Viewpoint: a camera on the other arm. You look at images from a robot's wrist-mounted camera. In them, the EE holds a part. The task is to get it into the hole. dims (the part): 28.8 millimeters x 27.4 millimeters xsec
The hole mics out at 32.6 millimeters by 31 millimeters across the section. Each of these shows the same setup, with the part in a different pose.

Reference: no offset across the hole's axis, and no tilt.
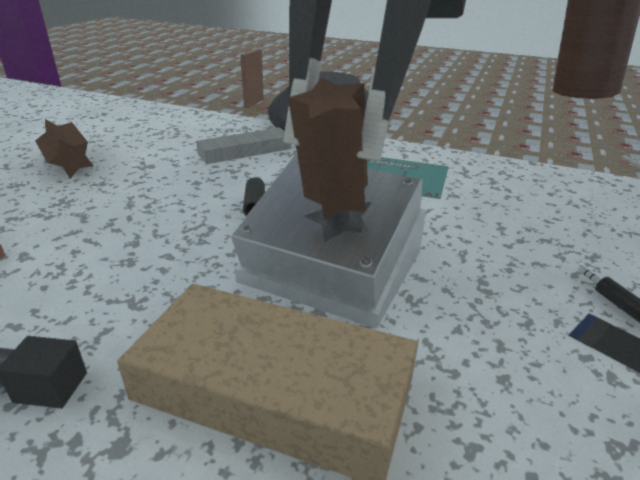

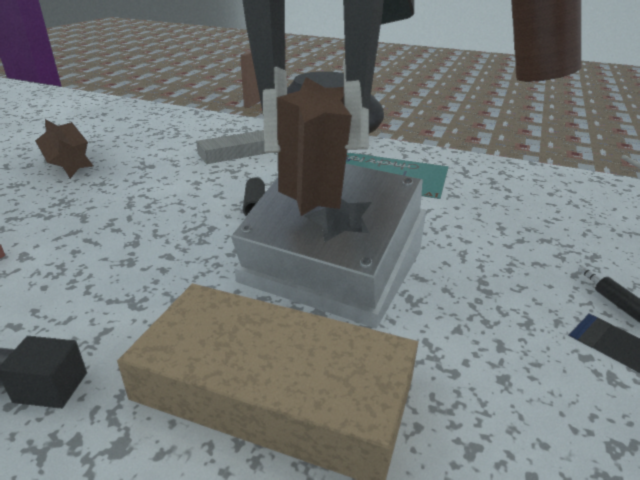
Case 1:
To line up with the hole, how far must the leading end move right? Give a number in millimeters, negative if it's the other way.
11

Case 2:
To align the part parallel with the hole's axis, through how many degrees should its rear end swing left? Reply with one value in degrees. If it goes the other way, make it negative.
8.6

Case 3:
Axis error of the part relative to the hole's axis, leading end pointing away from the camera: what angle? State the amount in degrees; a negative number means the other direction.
4.7
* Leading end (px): (312, 193)
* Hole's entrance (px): (340, 216)
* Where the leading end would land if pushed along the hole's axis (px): (314, 209)
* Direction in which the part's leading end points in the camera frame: [-0.06, 0.64, 0.77]

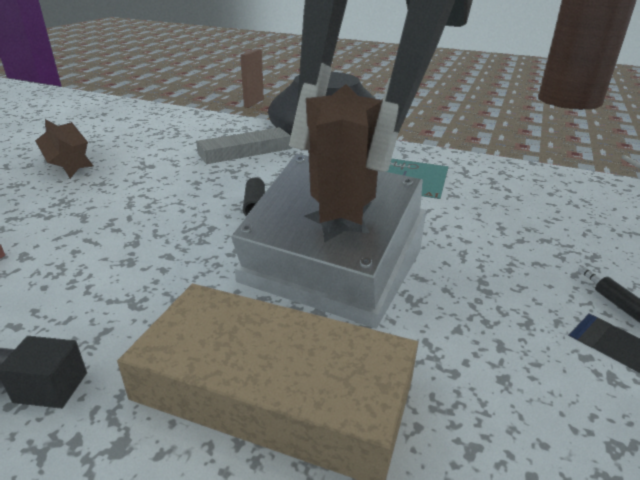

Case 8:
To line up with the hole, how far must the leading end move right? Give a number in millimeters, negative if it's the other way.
-1

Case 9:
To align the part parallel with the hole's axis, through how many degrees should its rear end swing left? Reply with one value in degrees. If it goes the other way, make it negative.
4.4

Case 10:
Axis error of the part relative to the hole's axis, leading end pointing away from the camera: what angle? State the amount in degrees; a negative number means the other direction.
1.9
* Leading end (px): (342, 203)
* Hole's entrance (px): (340, 216)
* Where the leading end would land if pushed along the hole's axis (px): (343, 219)
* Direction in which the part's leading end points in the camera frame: [0.02, 0.67, 0.74]

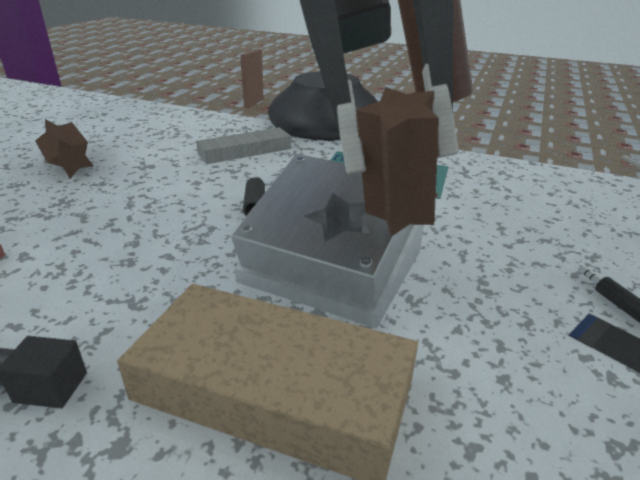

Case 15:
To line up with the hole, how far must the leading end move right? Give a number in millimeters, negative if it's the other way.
-27

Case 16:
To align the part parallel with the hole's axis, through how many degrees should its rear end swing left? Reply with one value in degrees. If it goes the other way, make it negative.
-2.2

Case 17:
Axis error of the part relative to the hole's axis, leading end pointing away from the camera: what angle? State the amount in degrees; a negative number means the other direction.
-1.0
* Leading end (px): (402, 211)
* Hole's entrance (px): (340, 216)
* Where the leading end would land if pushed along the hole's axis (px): (401, 231)
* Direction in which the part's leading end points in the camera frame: [0.14, 0.70, 0.70]

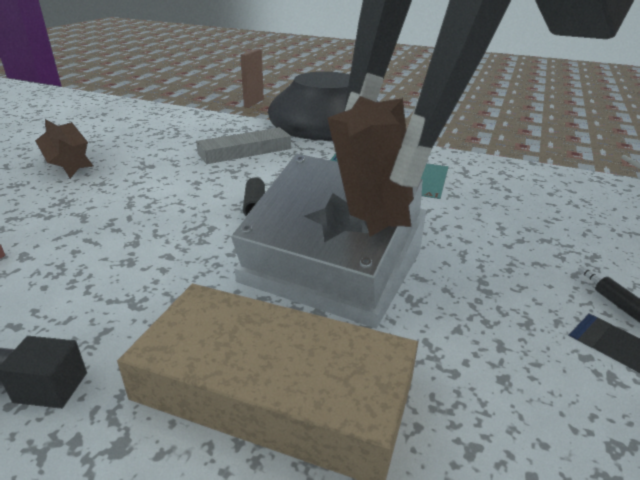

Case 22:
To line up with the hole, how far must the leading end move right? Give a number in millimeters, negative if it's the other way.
-19

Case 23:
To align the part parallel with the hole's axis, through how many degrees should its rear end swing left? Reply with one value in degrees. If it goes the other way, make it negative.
-6.7

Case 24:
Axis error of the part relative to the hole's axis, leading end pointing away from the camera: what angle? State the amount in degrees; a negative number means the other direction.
-2.9
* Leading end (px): (384, 213)
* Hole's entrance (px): (340, 216)
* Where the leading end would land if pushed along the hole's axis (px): (384, 222)
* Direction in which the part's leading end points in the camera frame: [0.21, 0.71, 0.67]
